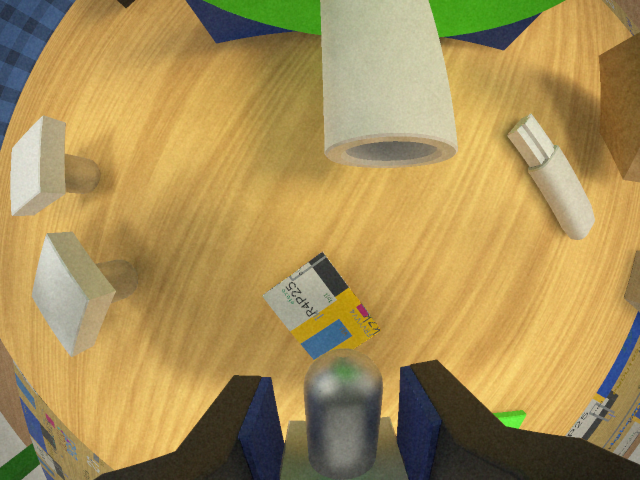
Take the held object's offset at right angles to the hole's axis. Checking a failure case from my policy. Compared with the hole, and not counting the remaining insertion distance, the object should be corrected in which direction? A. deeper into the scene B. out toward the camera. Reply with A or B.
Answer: A

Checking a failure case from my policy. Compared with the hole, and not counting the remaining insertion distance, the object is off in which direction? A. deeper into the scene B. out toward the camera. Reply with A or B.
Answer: B

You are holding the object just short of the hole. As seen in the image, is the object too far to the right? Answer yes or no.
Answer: No

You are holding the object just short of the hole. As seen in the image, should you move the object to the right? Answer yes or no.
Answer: Yes

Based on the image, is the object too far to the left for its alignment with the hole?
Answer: Yes
